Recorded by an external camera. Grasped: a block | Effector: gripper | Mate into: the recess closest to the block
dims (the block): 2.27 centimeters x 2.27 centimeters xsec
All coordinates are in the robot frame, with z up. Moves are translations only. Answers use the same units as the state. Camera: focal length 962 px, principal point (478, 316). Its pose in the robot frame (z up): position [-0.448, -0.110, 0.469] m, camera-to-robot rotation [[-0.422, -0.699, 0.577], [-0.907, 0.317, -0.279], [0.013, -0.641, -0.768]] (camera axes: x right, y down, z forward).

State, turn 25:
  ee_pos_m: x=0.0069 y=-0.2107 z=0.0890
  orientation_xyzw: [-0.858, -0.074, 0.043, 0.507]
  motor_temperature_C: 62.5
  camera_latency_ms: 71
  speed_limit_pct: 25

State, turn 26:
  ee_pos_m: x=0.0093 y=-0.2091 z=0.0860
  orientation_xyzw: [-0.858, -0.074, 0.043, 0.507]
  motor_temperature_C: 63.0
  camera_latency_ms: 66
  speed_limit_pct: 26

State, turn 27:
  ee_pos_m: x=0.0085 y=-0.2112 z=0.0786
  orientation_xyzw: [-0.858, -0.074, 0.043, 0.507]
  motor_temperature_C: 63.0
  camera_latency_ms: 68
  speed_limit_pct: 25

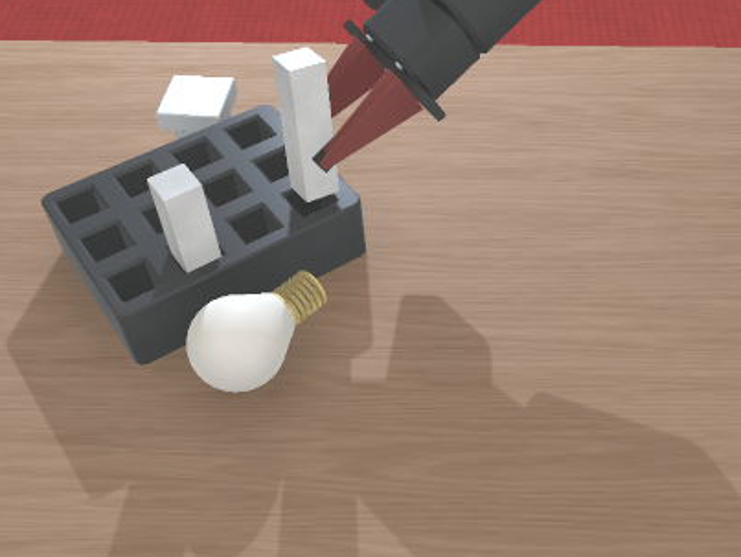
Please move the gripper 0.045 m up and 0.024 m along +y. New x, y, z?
x=0.0085 y=-0.1872 z=0.1236
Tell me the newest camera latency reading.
68 ms
